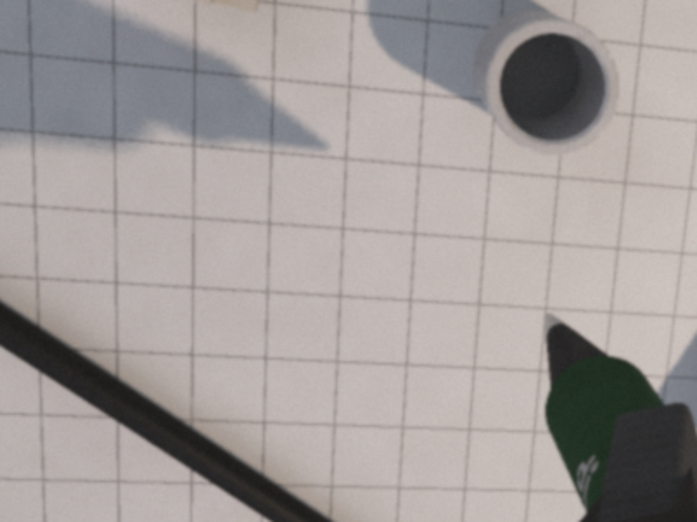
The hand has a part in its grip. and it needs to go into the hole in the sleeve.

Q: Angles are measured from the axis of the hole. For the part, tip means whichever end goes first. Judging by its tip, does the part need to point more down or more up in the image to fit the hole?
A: down

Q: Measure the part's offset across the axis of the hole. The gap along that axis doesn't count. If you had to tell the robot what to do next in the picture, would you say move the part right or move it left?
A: I'd say move it right.

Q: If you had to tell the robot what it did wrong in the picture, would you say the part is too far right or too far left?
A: I'd say it's too far left.

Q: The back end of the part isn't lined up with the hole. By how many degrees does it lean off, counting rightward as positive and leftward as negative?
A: +4°

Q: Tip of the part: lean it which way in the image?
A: Right

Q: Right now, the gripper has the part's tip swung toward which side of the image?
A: Left

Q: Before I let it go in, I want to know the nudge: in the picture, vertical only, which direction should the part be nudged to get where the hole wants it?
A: Up
